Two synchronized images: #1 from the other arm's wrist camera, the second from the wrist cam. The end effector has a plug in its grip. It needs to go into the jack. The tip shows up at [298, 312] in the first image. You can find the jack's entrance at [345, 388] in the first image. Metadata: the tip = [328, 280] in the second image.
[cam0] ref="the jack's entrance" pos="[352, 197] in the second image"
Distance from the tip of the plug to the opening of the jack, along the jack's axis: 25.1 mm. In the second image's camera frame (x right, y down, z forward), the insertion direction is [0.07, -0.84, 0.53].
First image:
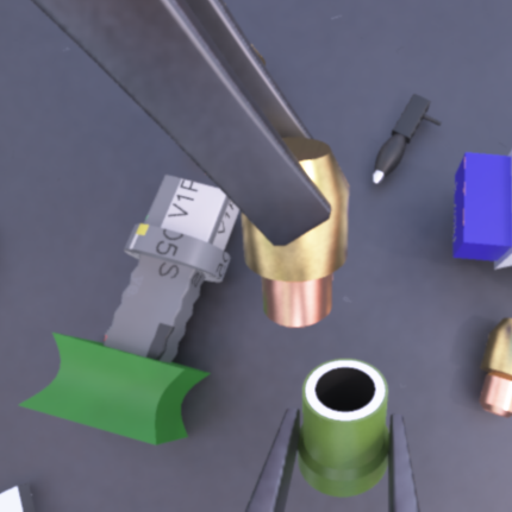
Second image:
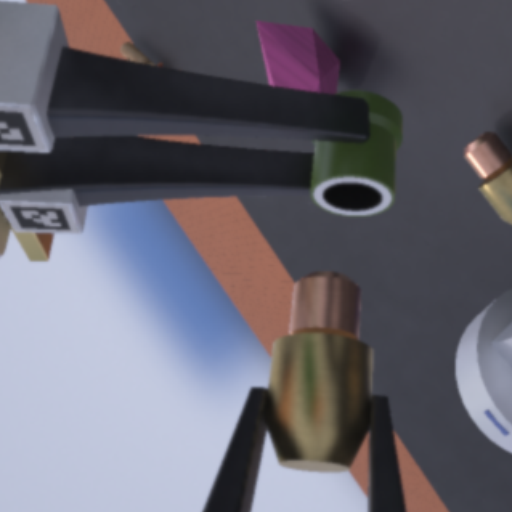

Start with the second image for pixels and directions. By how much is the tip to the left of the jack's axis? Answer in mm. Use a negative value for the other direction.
+4.0
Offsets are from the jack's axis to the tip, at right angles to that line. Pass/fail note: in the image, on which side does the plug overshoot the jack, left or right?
Left
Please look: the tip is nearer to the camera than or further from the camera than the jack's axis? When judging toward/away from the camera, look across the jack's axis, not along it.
Nearer
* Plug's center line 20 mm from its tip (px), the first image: [296, 225]
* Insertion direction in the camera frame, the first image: [-0.05, 0.90, 0.44]
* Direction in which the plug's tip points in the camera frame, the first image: [-0.05, 0.90, 0.44]
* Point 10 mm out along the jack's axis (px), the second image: [350, 235]
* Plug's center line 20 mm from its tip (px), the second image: [320, 381]
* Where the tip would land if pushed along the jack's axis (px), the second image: [336, 173]
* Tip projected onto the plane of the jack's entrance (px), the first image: [300, 403]
